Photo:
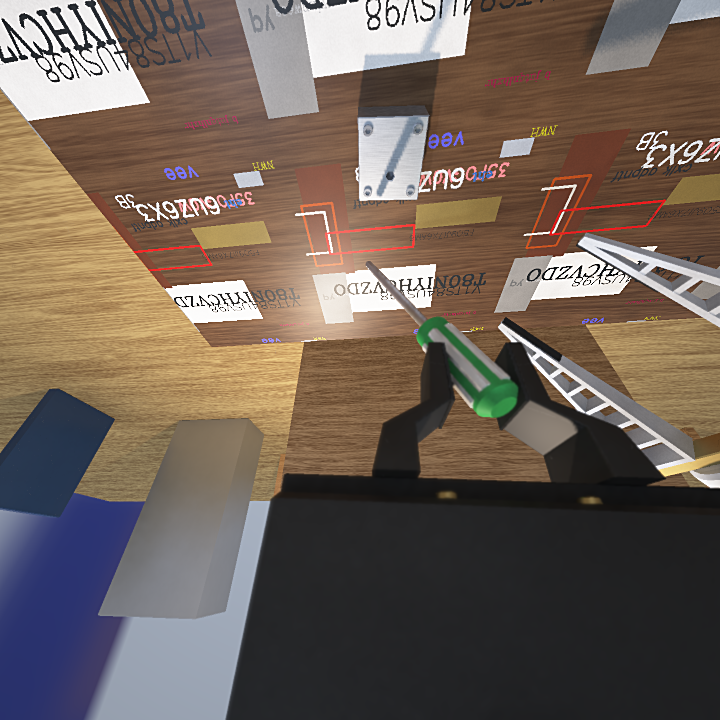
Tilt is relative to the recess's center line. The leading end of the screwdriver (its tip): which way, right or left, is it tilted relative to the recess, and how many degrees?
Left, 19.8°
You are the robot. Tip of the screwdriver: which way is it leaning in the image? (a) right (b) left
b
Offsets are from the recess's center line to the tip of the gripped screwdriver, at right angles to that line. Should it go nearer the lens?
Yes
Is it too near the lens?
No
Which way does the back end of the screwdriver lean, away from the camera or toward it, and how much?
Toward the camera, 12.2 degrees.
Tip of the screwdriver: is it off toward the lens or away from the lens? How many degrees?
Away from the lens, 12.2°
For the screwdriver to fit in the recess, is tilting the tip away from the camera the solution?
No
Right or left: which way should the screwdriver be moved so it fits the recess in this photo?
right
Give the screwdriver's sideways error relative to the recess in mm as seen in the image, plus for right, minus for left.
-17 mm
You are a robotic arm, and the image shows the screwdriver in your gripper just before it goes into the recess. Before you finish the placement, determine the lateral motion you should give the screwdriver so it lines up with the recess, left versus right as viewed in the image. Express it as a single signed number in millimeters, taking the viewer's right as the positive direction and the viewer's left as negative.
+17 mm
